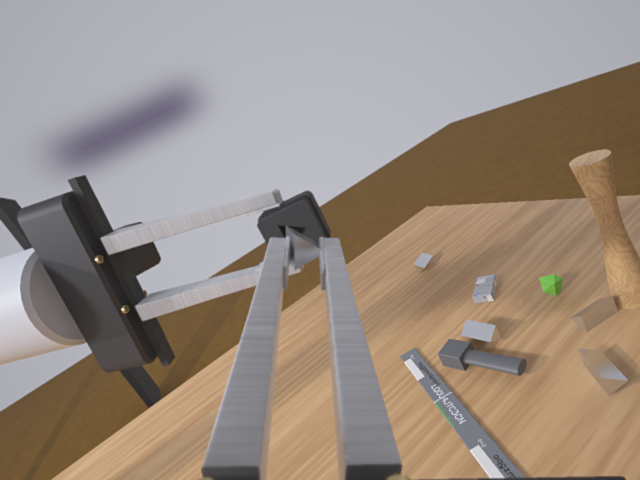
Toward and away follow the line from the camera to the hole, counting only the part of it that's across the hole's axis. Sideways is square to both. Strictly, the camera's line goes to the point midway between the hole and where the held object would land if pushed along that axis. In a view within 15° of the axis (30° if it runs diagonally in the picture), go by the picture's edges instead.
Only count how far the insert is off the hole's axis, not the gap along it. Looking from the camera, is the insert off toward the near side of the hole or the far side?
Near side
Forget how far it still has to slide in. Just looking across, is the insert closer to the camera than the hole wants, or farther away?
closer
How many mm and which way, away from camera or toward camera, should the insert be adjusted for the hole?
2.4 mm away from the camera.
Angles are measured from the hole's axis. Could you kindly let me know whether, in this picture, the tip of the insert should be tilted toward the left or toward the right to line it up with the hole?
The tip should be tilted toward the right.
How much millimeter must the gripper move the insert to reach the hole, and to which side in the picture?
2.2 mm to the left
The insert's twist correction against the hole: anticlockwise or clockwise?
The twist correction is anticlockwise.
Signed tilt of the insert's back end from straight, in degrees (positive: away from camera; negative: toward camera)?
-12°
